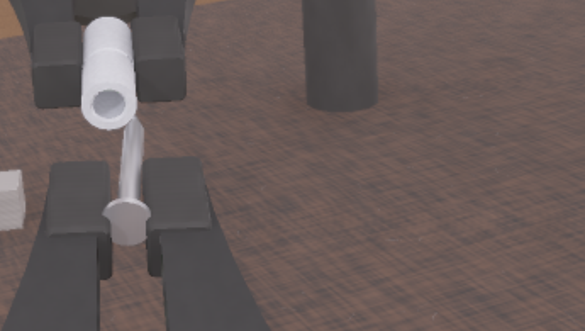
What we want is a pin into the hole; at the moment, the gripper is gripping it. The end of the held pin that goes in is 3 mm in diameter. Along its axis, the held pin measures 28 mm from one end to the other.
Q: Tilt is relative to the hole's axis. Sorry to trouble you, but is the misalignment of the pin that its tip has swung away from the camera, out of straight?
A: Yes
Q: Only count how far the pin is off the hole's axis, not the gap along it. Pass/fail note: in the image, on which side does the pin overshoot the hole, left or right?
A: Right
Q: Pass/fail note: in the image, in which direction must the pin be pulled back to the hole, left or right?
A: Left
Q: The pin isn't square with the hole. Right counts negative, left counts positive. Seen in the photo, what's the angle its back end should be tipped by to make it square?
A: -4°
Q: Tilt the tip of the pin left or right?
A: Left
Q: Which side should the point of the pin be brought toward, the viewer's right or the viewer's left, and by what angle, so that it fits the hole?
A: The viewer's left, 4°
